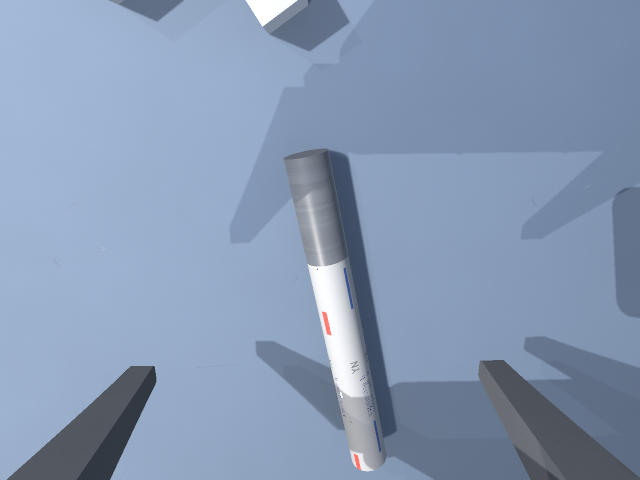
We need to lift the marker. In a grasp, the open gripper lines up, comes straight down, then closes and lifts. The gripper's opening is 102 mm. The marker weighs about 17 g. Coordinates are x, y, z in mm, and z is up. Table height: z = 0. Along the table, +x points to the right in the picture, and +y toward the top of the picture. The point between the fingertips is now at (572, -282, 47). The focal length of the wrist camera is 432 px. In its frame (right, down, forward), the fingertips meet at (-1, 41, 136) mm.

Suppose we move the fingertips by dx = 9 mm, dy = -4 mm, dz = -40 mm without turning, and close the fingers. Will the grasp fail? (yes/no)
no
